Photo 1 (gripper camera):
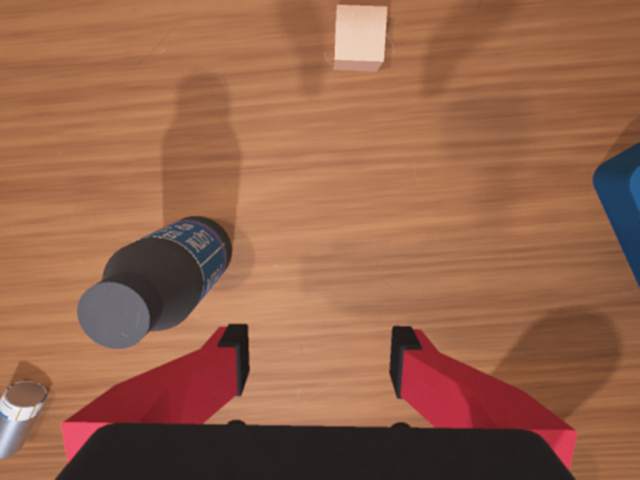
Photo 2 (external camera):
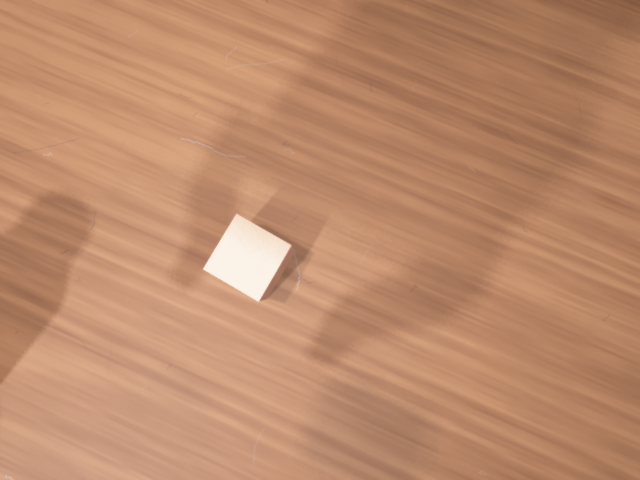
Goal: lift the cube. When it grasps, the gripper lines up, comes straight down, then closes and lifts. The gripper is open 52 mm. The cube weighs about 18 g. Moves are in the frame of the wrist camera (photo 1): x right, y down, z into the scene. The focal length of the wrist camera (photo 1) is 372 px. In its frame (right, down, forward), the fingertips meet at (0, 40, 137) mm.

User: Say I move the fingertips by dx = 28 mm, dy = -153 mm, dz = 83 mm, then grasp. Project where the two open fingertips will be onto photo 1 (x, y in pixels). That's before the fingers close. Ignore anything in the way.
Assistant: (322, 49) and (410, 50)

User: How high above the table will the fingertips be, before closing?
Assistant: 10 mm

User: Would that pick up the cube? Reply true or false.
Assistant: true

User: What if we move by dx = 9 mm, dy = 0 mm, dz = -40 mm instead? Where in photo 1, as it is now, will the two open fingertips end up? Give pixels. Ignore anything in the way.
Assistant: (254, 392) and (453, 395)

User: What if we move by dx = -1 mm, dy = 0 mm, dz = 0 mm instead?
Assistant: (245, 348) and (386, 350)

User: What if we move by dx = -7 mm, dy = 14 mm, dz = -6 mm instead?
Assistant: (227, 391) and (374, 394)

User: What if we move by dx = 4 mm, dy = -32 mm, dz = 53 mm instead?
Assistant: (277, 255) and (379, 257)

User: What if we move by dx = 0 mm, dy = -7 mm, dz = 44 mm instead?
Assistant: (266, 307) and (373, 308)

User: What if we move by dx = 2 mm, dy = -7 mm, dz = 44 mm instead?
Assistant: (270, 306) and (376, 308)

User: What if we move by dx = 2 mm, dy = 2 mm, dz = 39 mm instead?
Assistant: (269, 329) and (379, 330)
